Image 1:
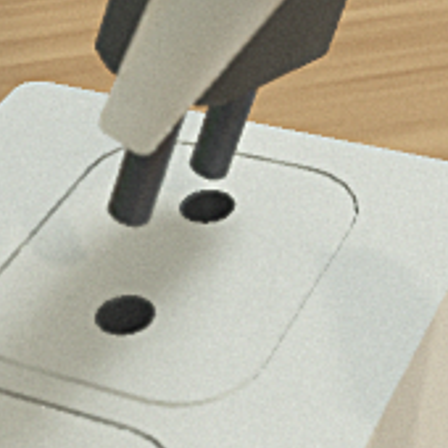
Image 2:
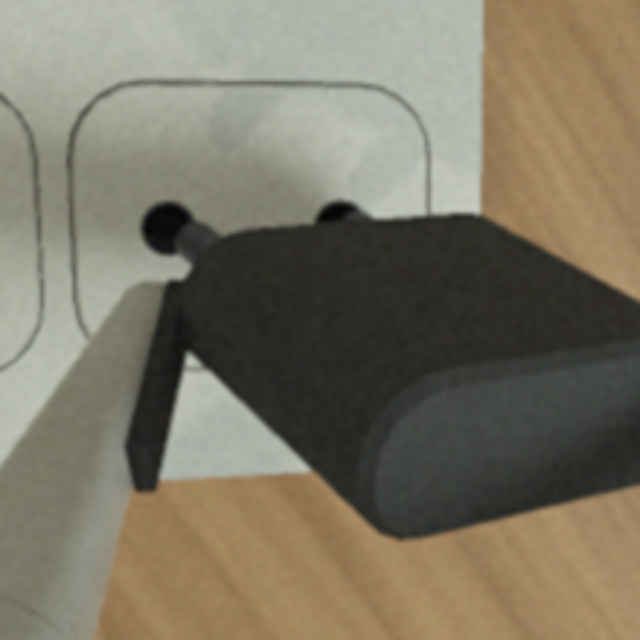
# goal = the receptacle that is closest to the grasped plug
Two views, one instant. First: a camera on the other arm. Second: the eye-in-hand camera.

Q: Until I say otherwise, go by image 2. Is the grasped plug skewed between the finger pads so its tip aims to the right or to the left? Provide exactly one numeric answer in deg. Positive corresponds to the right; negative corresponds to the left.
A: -34
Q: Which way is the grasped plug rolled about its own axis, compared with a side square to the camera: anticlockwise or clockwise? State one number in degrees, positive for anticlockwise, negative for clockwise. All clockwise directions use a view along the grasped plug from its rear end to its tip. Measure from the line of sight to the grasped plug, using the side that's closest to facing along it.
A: 35
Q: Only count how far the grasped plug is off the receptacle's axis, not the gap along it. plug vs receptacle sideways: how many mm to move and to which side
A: 1.5 mm, left
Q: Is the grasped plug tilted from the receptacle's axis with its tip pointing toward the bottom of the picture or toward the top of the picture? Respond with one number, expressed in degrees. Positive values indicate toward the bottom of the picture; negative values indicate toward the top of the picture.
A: -15
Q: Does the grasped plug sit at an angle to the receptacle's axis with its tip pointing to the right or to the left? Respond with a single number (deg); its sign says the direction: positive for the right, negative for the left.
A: -21
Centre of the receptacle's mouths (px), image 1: (167, 258)
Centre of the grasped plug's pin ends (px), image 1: (168, 194)
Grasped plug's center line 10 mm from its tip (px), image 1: (198, 106)
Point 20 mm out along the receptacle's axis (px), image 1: (148, 96)
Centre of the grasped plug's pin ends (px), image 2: (276, 233)
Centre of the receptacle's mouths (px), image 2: (256, 227)
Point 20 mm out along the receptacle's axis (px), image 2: (275, 244)
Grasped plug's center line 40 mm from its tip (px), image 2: (497, 389)
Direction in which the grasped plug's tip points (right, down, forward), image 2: [-0.55, -0.39, 0.74]
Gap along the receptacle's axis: 7.2 mm
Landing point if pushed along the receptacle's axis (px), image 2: (269, 228)
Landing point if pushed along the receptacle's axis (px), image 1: (175, 249)
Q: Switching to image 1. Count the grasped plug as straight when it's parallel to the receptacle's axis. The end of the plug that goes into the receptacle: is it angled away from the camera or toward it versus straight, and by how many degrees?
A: Toward the camera, 11°
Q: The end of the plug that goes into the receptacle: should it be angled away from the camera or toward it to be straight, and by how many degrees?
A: Away from the camera, 11°
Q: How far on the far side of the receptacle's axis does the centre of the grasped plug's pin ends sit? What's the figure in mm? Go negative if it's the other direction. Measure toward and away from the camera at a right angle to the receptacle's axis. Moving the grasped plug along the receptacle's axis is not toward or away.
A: 1.3
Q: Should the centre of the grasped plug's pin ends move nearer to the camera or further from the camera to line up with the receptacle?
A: Nearer
